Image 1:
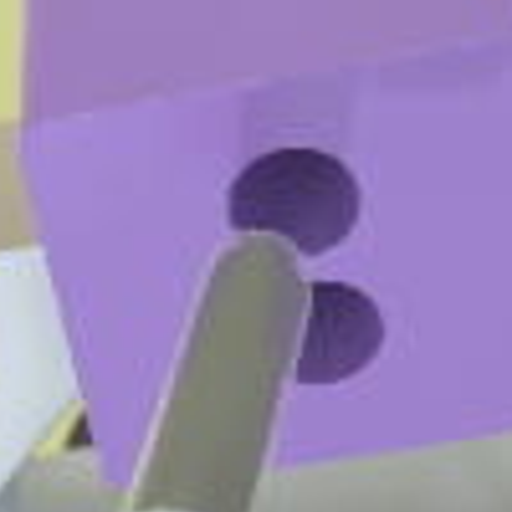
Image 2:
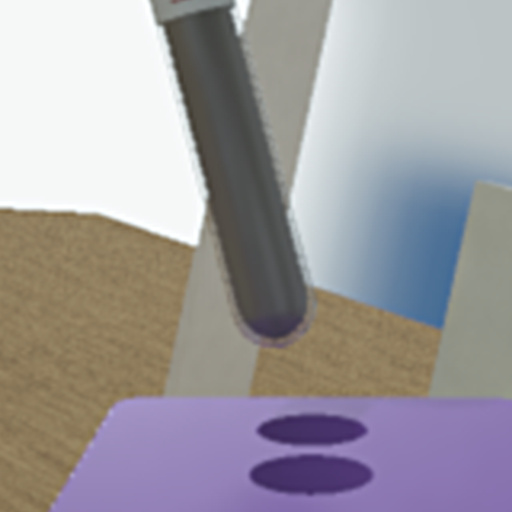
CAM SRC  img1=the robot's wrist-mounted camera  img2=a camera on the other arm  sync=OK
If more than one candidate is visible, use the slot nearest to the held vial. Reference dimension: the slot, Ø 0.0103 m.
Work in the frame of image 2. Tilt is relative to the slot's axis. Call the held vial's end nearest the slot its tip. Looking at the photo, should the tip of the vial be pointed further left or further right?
It should be pointed further left.

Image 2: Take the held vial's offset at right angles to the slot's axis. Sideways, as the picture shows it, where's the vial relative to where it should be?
Too far left

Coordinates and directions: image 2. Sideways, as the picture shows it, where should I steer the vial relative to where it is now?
Further right

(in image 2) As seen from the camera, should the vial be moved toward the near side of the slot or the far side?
near

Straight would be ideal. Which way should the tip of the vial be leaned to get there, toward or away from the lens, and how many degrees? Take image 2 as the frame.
Away from the lens, 3°

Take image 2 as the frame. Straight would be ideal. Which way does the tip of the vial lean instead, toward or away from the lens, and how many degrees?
Toward the lens, 3°
